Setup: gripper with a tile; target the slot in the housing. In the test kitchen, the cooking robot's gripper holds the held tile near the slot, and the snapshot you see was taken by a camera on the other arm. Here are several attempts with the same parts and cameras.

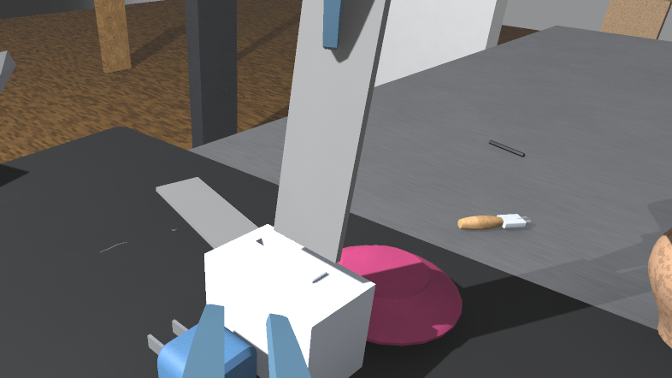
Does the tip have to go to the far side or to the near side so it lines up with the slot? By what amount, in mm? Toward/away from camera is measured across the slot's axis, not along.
far side, 6.4 mm

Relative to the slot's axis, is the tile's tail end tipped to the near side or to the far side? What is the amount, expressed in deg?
far side, 5°

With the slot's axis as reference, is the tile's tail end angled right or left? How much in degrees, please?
right, 4°

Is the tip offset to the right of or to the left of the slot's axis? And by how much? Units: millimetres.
right, 7.5 mm

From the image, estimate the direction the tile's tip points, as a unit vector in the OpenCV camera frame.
[-0.10, 0.89, 0.44]

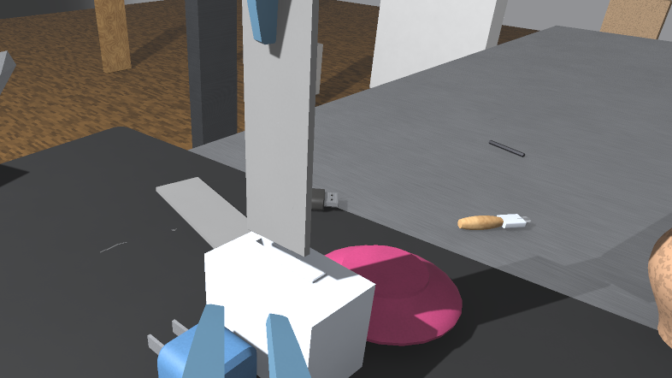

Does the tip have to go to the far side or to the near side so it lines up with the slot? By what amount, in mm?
far side, 5.8 mm

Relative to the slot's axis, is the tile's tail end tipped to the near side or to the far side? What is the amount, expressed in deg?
far side, 5°

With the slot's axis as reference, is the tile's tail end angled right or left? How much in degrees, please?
left, 2°

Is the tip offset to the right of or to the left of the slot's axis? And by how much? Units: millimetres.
left, 3.8 mm

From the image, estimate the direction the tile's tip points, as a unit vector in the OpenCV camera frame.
[0.01, 0.90, 0.44]

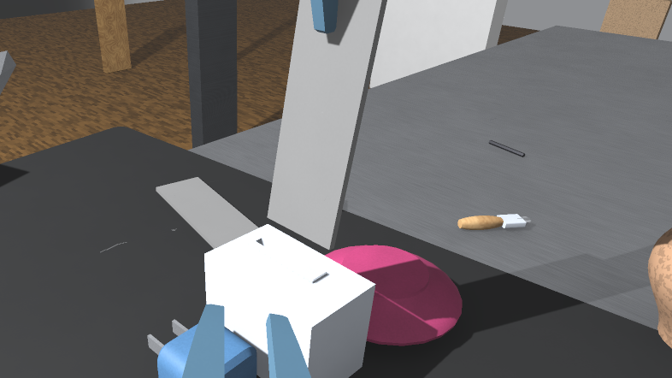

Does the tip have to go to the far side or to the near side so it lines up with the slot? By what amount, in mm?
far side, 4.9 mm

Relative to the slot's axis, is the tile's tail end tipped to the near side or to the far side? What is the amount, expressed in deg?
far side, 7°

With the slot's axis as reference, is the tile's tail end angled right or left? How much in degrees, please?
right, 6°

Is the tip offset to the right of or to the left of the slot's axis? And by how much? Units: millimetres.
right, 4.7 mm

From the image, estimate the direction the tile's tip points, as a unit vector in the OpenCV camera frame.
[-0.13, 0.90, 0.42]
